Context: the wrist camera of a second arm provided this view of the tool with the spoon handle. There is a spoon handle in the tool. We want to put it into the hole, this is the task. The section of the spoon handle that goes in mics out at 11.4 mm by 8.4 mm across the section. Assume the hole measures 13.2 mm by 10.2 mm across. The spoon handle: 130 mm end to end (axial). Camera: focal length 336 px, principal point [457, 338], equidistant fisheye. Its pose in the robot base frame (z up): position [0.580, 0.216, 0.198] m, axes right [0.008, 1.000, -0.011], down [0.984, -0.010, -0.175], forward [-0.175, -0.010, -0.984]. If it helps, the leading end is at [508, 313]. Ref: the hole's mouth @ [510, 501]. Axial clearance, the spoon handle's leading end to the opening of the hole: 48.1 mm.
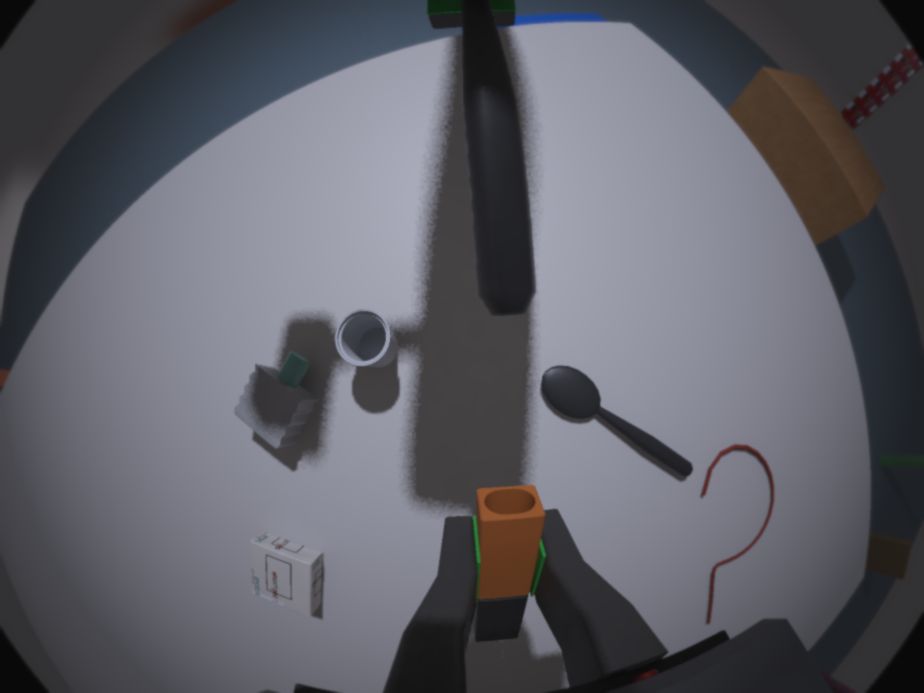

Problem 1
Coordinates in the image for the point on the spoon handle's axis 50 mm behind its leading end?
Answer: [487, 81]

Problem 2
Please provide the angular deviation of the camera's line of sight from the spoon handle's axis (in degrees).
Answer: 84.7°

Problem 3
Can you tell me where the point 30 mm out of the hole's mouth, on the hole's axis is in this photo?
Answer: [517, 394]

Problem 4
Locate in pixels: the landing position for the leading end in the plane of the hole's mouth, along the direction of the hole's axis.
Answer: [499, 510]

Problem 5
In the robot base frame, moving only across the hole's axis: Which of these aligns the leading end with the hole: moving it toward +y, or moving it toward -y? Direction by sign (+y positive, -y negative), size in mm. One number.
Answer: 3.0

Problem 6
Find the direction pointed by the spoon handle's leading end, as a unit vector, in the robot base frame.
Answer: [0.94, 0.06, -0.33]

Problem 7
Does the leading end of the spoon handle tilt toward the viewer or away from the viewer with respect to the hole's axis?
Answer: toward

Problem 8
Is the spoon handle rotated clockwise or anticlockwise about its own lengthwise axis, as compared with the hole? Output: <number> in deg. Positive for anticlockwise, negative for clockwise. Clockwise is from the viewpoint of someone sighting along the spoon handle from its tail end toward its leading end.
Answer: 10.8

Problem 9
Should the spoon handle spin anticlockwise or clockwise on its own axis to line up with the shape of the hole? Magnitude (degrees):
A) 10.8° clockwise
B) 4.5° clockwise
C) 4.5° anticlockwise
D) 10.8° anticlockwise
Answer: A

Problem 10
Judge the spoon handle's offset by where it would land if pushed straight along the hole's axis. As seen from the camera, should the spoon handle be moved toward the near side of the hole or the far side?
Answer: far

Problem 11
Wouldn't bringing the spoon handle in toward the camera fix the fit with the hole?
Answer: No

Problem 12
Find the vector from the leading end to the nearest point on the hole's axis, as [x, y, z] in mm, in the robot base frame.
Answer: [-1.4, 3.0, -3.4]

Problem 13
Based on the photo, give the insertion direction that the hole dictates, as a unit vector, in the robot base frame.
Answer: [0.92, 0.00, -0.39]

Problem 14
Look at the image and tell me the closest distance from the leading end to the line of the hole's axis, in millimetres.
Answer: 4.7 mm
